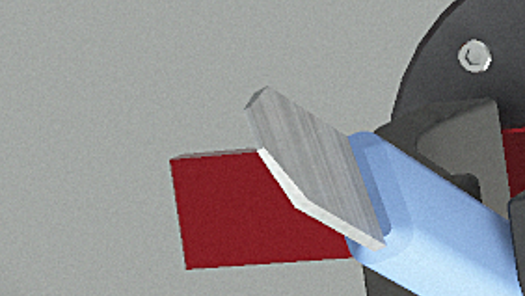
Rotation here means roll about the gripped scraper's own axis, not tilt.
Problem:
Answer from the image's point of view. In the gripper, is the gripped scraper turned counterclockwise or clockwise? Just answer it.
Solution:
counterclockwise
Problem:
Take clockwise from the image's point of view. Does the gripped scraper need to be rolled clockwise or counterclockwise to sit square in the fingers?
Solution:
clockwise
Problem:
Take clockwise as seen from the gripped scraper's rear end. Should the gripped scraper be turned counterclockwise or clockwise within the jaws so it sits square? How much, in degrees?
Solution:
counterclockwise, 20 deg
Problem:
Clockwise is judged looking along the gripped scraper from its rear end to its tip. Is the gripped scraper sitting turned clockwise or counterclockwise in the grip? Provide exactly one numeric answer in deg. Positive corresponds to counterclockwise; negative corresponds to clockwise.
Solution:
-20
